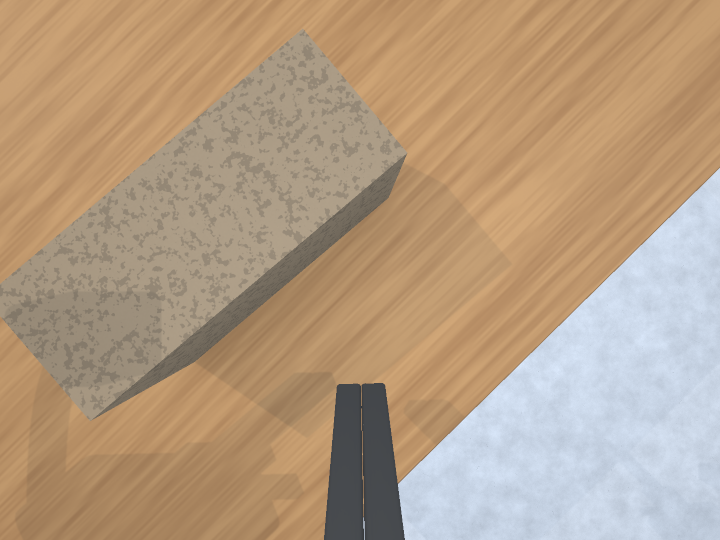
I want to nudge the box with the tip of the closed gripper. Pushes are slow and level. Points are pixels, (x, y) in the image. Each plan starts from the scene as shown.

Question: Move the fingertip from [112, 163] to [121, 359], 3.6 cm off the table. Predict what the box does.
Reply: It slides, and turns counterclockwise by about 30° (seen from above).

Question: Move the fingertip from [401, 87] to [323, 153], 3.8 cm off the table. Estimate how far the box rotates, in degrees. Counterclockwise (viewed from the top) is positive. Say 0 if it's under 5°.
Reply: 0

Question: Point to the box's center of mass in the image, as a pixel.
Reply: [235, 235]

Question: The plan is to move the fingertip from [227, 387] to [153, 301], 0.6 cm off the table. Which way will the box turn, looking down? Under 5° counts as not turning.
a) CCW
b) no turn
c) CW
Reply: c

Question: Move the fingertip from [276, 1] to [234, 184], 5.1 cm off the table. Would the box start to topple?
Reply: No

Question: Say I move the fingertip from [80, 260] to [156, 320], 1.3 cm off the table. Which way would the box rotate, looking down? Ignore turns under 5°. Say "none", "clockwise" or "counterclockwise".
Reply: counterclockwise
